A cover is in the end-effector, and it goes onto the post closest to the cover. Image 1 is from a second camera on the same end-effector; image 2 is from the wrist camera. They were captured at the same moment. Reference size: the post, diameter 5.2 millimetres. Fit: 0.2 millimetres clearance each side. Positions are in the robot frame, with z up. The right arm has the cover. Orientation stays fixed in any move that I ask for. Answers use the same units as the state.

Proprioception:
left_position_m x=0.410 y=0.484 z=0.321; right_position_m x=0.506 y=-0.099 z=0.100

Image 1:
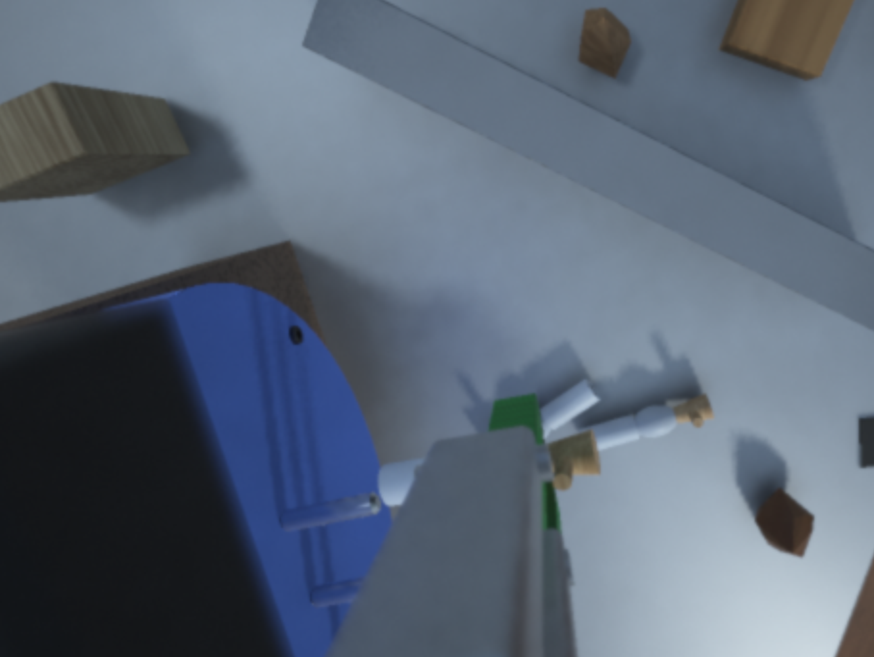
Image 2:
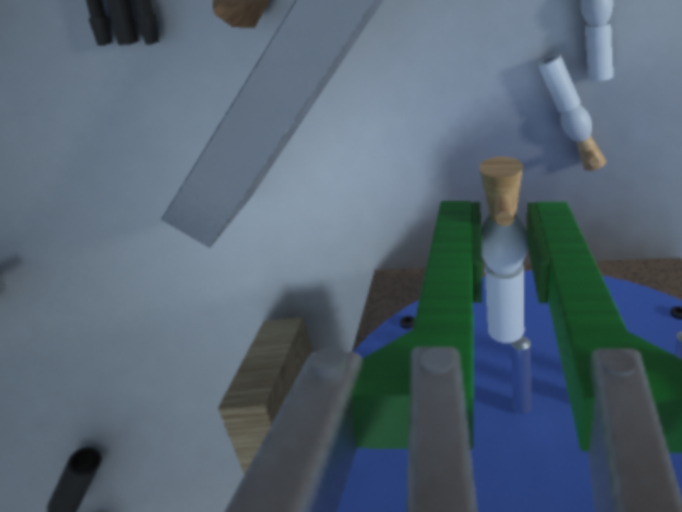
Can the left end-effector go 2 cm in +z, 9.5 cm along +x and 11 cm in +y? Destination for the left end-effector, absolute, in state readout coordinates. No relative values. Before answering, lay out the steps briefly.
Now at x=0.410 y=0.484 z=0.321
Move by x=0.095 y=0.110 z=0.020
x: 0.410 + 0.095 = 0.505
y: 0.484 + 0.110 = 0.594
z: 0.321 + 0.020 = 0.341
So: x=0.505 y=0.594 z=0.341
